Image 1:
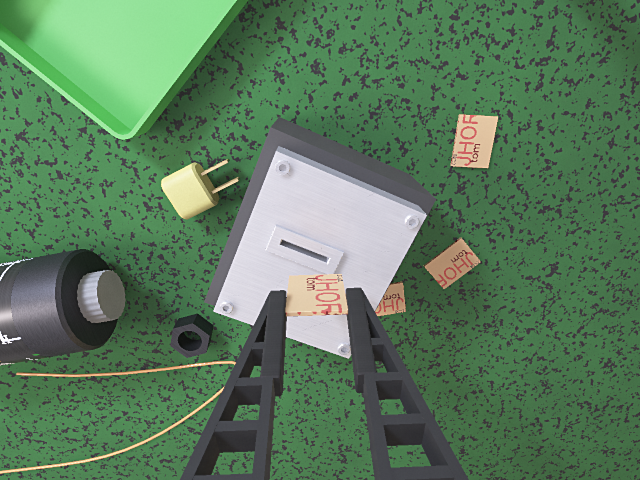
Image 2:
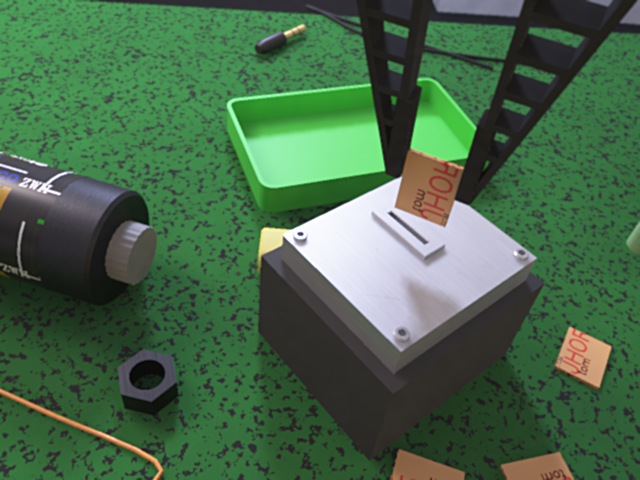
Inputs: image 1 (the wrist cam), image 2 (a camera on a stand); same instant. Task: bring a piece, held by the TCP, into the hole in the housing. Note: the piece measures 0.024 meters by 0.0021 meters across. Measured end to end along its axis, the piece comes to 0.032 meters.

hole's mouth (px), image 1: (304, 251)
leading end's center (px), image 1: (315, 276)
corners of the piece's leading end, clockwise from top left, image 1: (289, 275), (341, 273), (341, 277), (289, 279)
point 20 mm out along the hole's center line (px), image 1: (304, 269)
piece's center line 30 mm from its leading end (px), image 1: (316, 310)
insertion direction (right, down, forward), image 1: [-0.03, -0.35, 0.94]
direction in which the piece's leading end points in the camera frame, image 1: [-0.03, -0.35, 0.94]
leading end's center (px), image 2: (420, 216)
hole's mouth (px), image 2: (408, 227)
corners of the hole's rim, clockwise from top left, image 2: (387, 213), (392, 210), (429, 241), (425, 244)
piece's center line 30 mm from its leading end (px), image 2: (435, 162)
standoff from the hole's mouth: 14.5 mm
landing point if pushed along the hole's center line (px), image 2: (413, 239)
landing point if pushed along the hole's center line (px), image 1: (315, 263)
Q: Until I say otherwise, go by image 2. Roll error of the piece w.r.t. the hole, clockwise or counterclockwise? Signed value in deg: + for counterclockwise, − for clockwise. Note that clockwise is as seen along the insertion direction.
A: 25
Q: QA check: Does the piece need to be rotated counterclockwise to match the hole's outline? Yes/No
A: No
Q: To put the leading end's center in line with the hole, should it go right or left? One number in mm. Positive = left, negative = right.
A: 3.7
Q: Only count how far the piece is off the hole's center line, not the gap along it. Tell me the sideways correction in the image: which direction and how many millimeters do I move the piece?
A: Left, 3.7 mm
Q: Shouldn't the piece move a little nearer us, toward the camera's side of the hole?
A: No
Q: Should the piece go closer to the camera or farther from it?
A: Farther
